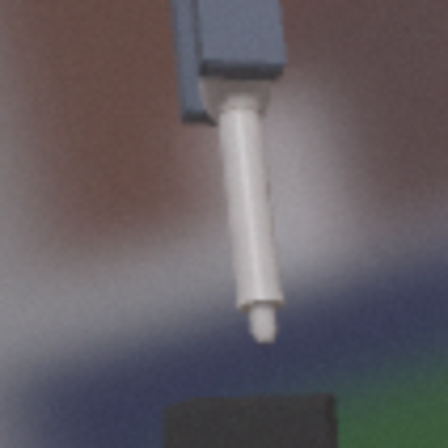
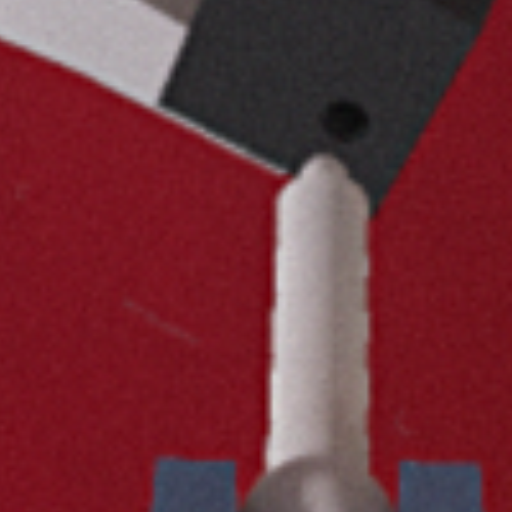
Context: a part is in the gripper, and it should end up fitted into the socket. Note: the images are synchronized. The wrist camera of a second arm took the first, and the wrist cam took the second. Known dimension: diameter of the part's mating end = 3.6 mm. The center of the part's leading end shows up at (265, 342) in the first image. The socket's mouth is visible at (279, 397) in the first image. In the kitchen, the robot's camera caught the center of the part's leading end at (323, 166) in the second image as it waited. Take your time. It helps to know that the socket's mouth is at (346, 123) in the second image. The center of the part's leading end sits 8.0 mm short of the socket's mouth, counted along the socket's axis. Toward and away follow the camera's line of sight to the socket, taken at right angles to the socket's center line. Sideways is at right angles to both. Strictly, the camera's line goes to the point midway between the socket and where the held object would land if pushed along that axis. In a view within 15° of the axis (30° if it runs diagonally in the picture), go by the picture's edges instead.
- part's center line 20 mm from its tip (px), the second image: (320, 335)
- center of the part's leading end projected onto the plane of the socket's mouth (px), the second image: (351, 107)
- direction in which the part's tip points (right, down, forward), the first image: [0.14, 0.96, -0.26]
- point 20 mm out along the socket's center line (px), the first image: (274, 259)
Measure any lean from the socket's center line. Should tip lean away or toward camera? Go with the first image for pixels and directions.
away
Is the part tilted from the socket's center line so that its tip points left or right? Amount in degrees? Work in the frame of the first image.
5° right
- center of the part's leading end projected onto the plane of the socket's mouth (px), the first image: (267, 397)
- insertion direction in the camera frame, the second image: [0.28, -0.71, 0.64]
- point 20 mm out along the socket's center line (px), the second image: (274, 276)
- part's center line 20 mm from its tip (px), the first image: (250, 214)
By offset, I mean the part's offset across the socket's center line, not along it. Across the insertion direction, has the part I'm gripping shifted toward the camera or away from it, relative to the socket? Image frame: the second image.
It has shifted toward the camera.
